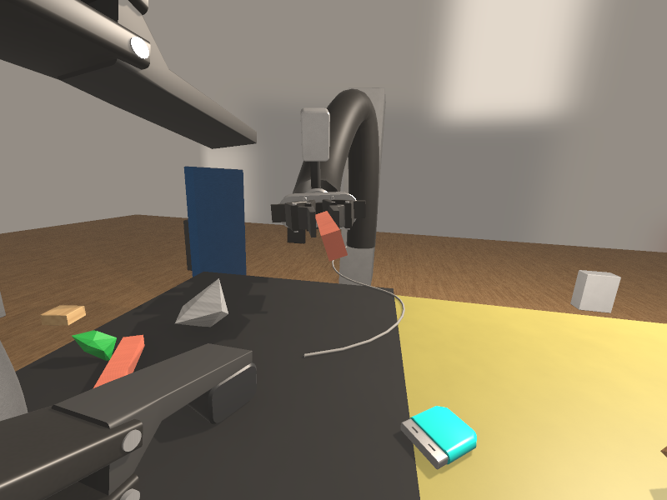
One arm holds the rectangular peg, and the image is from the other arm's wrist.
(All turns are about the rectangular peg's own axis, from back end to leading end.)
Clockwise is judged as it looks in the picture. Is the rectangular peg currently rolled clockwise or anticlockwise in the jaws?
Anticlockwise

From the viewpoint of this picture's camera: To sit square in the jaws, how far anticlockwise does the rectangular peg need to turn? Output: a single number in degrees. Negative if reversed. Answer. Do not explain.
-15

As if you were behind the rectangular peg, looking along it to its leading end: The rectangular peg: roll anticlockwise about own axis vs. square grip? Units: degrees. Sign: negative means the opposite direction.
-15

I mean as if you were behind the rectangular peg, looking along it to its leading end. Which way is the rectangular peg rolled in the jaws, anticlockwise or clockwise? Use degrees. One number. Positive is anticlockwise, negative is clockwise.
-15
